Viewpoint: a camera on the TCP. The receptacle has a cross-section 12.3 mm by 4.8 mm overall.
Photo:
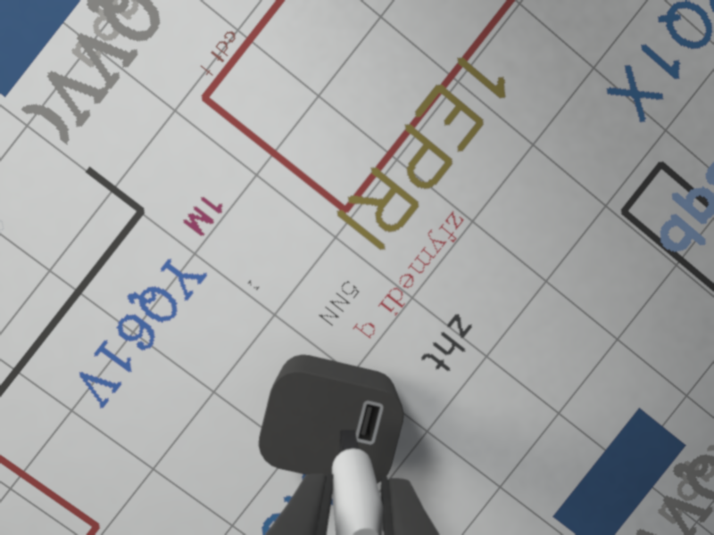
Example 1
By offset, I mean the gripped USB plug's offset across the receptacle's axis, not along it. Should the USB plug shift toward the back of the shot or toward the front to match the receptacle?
Toward the front

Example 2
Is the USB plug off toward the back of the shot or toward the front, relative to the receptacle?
Toward the back

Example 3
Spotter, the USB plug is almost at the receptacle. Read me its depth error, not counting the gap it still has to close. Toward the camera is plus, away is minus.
-2 mm

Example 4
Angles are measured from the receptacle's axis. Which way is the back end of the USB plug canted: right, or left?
It's canted right.

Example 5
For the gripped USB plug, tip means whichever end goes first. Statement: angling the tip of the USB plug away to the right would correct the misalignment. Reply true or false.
true

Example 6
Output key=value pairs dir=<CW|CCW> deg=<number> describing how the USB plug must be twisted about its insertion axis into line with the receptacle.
dir=CW deg=12

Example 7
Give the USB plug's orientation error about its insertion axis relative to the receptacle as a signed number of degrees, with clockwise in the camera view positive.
-12°

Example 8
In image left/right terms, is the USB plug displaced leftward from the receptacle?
Yes

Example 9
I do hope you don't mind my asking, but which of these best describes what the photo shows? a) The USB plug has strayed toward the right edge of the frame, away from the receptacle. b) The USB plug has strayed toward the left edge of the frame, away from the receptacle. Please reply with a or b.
b

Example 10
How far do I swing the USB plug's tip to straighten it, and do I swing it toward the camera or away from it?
4°, away from the camera
